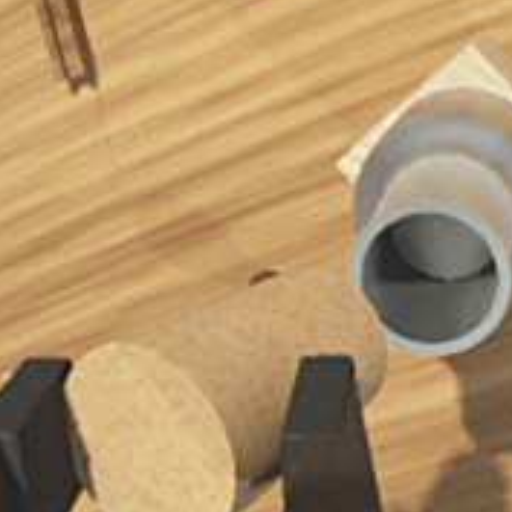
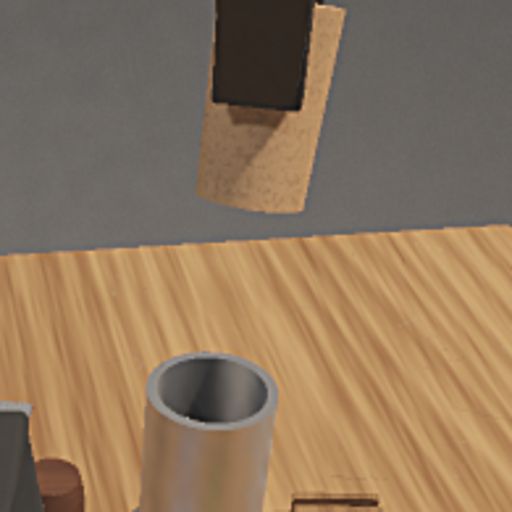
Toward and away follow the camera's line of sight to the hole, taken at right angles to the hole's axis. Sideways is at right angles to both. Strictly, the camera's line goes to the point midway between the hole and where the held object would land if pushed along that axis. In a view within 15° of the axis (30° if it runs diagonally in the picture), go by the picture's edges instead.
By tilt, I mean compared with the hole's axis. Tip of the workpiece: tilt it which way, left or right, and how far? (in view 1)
18° to the left
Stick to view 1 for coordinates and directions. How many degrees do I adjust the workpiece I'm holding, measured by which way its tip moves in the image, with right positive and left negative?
-18°
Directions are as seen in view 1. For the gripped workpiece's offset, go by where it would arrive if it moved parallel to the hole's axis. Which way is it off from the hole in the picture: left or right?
Left
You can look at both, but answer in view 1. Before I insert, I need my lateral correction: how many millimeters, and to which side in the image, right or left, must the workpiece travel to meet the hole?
13 mm, right
